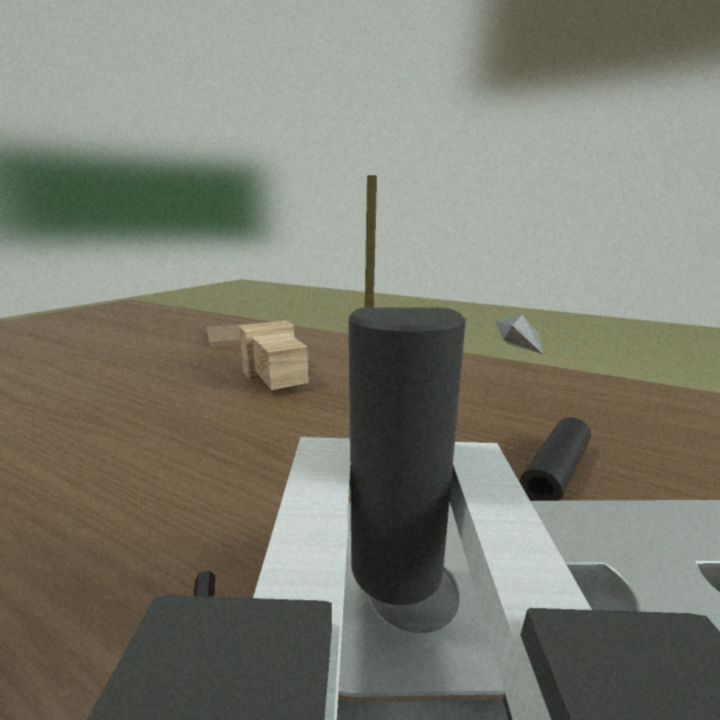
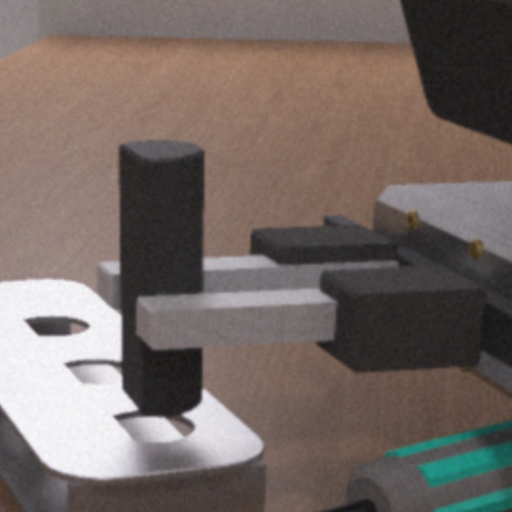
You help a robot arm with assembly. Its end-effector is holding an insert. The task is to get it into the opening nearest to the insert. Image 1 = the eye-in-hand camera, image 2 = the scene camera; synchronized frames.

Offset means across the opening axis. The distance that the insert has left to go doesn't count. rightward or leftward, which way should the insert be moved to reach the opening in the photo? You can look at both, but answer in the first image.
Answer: rightward
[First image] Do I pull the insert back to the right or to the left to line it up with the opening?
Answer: right
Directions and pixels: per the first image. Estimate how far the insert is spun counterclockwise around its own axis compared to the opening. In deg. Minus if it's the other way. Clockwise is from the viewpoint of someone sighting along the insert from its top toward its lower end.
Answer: -2.3
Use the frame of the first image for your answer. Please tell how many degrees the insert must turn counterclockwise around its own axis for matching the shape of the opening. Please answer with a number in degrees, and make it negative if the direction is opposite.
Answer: +2.3
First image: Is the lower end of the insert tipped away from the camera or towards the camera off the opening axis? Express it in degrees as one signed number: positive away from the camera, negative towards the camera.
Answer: -1.3
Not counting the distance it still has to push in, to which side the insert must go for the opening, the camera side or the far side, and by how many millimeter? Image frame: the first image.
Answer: To the far side, 1.2 mm.
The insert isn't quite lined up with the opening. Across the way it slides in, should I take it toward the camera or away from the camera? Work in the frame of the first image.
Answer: away
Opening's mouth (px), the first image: [412, 586]
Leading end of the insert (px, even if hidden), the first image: [396, 565]
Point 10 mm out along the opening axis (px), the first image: [415, 556]
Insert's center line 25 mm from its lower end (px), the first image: [400, 479]
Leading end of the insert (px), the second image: [156, 402]
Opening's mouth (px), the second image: [148, 425]
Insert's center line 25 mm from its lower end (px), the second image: [156, 304]
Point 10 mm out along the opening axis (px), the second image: [149, 387]
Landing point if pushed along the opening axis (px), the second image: [156, 431]
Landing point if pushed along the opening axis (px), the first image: [395, 588]
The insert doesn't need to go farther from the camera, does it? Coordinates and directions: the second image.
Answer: Yes, it does.
